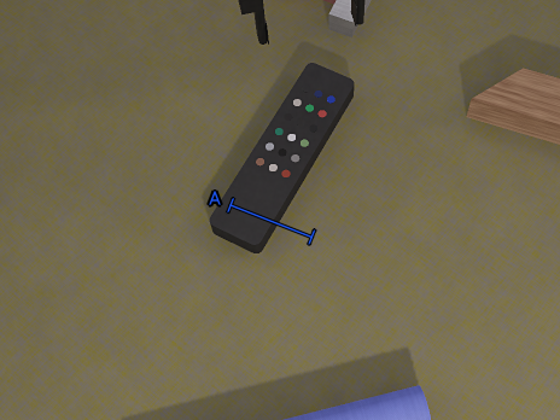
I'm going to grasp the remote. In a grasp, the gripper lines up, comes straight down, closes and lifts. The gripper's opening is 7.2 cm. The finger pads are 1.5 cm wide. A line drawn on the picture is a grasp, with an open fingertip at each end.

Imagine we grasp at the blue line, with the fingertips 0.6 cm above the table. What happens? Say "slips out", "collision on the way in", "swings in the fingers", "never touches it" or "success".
collision on the way in
